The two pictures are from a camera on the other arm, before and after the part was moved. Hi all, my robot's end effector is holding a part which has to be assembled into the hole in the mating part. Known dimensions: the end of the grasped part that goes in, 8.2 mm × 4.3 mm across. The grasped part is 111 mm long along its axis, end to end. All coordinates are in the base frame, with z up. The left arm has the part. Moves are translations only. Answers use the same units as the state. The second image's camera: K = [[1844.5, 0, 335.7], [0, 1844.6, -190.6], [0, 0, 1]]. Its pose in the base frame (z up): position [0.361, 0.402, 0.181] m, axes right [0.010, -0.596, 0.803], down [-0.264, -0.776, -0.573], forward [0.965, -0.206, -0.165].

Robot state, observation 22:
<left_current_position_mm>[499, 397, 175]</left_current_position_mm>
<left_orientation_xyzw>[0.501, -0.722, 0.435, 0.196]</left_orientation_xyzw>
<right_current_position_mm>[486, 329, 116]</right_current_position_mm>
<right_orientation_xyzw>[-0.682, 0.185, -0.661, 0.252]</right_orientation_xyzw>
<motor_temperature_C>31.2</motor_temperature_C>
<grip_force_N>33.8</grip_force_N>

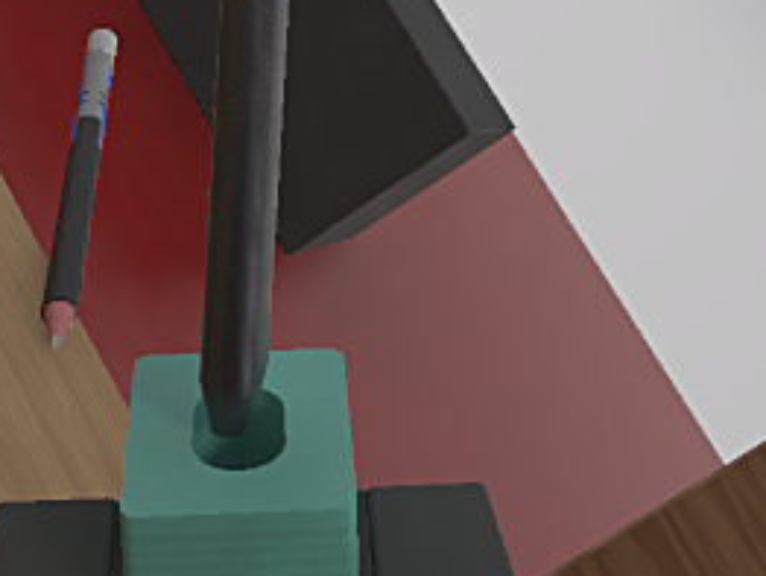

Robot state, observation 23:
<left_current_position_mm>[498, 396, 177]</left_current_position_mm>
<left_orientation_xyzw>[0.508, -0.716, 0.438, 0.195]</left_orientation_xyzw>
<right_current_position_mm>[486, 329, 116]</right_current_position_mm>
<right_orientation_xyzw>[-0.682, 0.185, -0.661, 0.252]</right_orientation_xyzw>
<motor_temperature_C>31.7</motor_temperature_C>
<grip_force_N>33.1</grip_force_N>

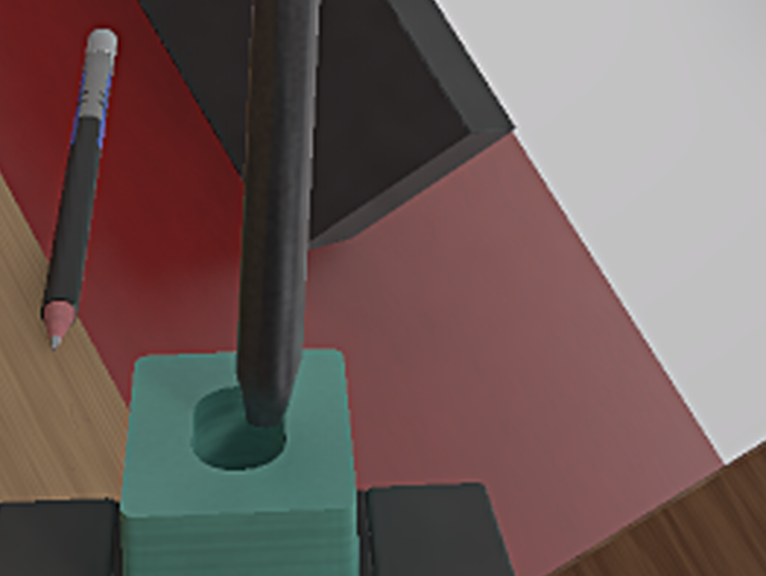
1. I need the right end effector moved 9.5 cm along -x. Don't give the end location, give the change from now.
[-95, 0, 0]

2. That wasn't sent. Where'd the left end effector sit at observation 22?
[499, 397, 175]

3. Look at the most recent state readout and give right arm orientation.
[-0.682, 0.185, -0.661, 0.252]
